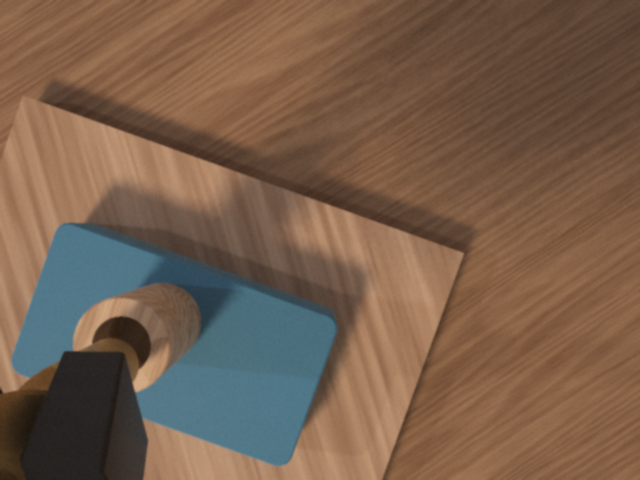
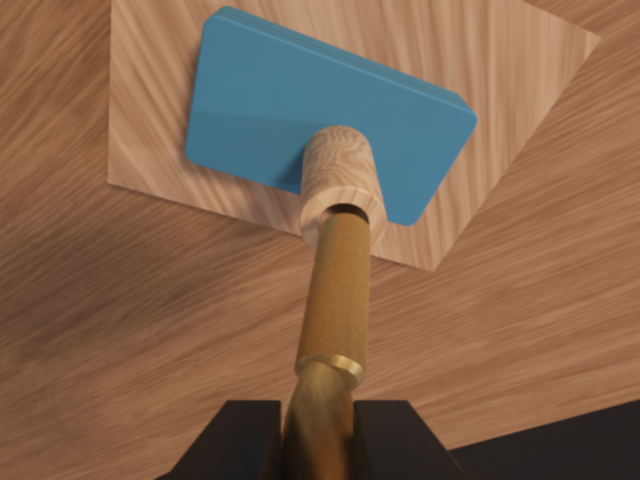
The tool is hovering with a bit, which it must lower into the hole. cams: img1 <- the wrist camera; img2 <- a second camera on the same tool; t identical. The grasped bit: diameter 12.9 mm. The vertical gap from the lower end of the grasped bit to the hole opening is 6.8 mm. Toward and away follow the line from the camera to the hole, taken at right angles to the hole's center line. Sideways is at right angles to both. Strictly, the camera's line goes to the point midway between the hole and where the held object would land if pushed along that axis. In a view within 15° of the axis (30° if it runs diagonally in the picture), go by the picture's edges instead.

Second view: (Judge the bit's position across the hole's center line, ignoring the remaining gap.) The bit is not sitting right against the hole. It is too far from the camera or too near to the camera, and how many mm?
Too near to the camera, by 3.3 mm.
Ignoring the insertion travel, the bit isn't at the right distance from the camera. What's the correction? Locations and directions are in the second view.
Move it farther from the camera.
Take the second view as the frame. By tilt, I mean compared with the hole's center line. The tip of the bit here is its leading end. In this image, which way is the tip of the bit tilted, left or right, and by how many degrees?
Right, 7 degrees
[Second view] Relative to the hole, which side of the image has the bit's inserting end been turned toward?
Right
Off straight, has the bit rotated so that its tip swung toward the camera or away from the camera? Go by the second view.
Toward the camera
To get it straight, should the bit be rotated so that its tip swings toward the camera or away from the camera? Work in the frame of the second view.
Away from the camera
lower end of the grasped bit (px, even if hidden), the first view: (111, 365)
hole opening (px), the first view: (121, 345)
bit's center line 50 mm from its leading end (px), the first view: (48, 411)
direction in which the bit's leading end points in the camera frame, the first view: [-0.12, 0.04, 0.99]
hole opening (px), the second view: (342, 225)
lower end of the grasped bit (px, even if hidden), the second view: (345, 230)
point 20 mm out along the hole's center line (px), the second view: (347, 276)
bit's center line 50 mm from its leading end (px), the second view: (322, 432)
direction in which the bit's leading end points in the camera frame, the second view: [0.12, -0.66, 0.74]
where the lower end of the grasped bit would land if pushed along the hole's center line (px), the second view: (344, 215)
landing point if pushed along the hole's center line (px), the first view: (120, 359)
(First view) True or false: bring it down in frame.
False
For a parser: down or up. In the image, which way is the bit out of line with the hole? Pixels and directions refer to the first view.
down
